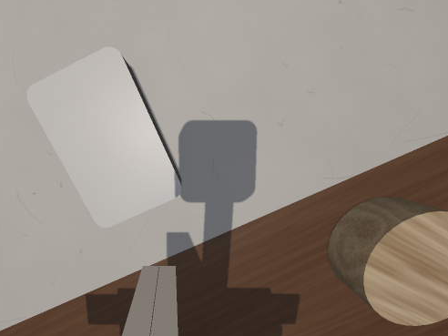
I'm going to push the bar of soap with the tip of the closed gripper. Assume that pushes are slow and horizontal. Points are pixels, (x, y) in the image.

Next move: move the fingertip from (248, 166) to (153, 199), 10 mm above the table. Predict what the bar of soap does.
It slides, and turns clockwise by about 20° (seen from above).

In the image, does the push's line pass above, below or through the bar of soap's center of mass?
Below it
